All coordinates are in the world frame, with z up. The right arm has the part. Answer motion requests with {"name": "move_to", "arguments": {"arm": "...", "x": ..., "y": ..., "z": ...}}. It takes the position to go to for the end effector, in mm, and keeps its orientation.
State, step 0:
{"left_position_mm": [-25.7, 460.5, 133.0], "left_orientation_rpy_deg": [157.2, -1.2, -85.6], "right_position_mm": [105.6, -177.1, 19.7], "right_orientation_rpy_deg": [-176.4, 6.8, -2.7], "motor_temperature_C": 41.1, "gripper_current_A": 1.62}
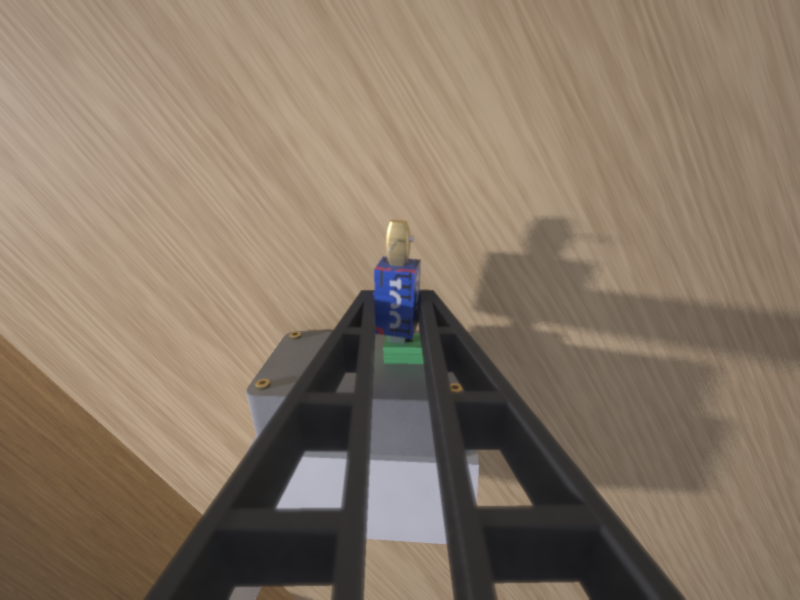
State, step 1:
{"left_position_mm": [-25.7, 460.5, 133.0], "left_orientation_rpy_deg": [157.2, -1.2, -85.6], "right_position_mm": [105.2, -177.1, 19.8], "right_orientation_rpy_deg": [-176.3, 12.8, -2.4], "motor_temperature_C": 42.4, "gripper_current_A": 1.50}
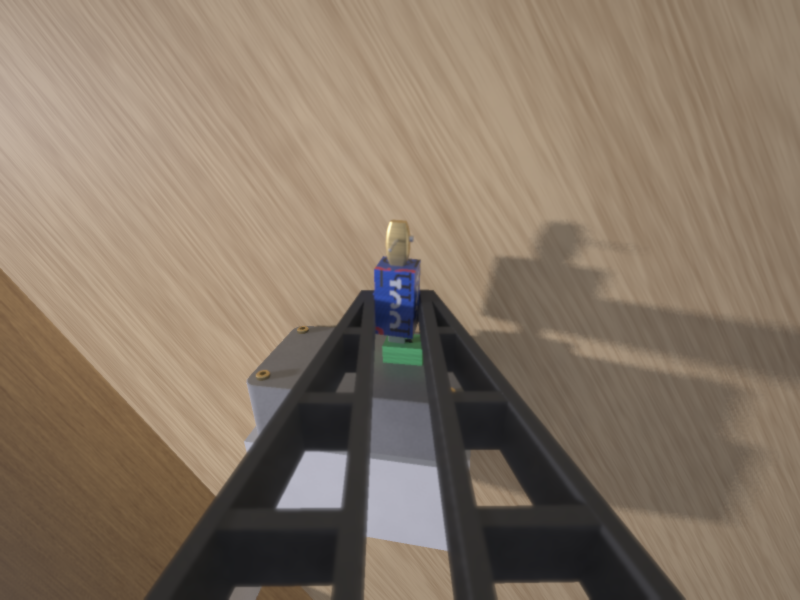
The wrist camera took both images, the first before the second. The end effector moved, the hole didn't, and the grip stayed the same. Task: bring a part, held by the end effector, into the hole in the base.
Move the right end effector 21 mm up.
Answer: {"name": "move_to", "arguments": {"arm": "right", "x": 105.2, "y": -177.1, "z": 40.8}}
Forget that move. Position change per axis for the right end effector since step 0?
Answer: [-0.4, 0.0, 0.1]
